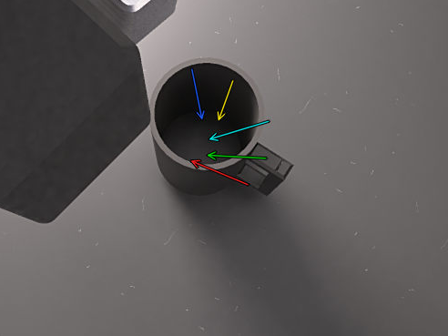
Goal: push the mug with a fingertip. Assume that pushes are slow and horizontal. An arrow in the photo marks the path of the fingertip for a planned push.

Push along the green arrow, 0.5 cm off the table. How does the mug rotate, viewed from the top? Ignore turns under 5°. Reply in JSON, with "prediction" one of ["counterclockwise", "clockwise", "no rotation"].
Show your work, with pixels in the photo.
The push goes from (266, 158) to (208, 155).
In the photo, it goes mostly left.
The center of mass is at (210, 142). Projected to the push's height, it's at (207, 154).
The push's line passes through the center of mass.
Pushing left, through the center of mass, slides it with almost no turn.
Answer: {"prediction": "no rotation"}
